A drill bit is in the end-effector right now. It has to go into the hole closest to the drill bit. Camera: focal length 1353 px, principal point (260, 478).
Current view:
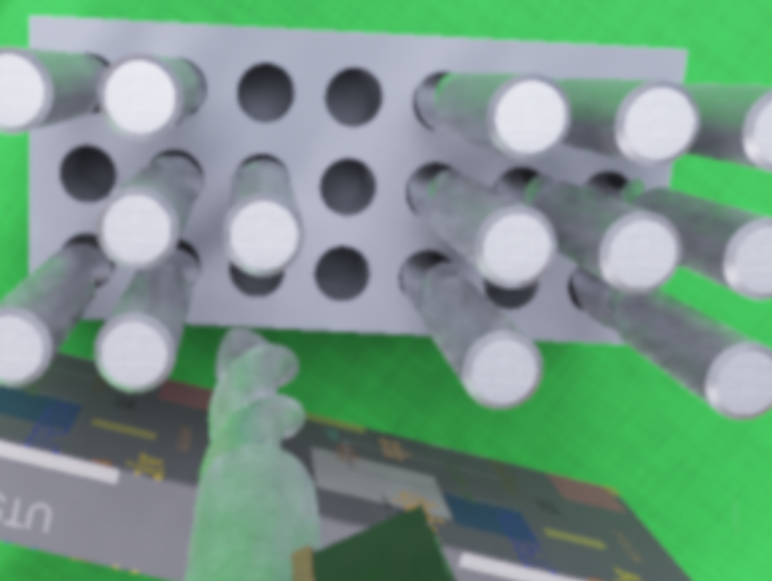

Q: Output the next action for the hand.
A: It's lined up and straight, so slide it straight in.

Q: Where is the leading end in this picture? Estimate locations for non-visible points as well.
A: (257, 356)

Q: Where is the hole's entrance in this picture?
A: (257, 269)

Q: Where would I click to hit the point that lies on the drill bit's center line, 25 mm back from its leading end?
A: (257, 398)

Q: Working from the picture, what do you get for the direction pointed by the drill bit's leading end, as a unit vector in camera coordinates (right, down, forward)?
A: [0.00, -0.29, 0.96]

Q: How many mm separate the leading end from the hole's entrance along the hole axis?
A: Unclear when looking along the axis: about 77 to 106 mm. A side view would help.

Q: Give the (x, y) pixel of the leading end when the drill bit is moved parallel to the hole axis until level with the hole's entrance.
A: (257, 270)

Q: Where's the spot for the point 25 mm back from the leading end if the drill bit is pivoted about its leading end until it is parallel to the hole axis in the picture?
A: (257, 398)
